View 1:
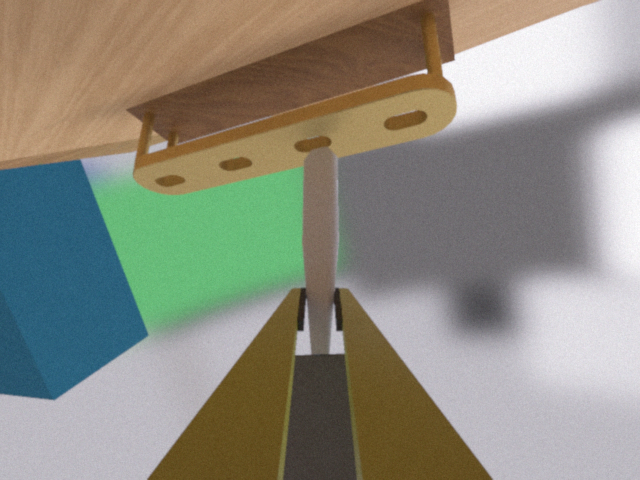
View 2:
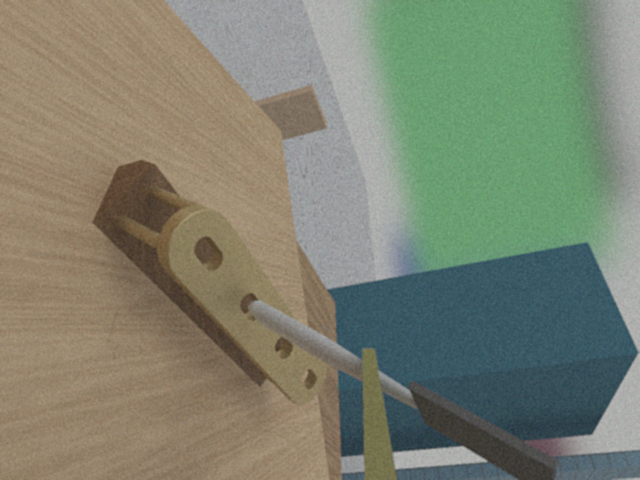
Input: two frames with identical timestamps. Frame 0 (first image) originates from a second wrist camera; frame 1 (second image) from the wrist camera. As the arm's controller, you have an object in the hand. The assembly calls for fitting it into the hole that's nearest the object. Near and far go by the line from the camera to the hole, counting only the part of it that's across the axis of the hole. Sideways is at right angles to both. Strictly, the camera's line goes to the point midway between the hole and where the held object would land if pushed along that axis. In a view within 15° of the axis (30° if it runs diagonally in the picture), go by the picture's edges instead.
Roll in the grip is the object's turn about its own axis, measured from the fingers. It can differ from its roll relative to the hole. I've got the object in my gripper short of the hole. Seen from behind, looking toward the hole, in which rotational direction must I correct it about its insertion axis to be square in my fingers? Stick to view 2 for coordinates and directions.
Clockwise
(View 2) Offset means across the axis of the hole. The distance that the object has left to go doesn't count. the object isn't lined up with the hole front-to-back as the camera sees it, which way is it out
forward, toward the camera
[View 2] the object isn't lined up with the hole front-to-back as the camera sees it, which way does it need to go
back, away from the camera
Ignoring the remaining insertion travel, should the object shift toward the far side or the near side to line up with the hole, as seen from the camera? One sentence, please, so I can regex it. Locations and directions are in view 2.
It should shift toward the far side.
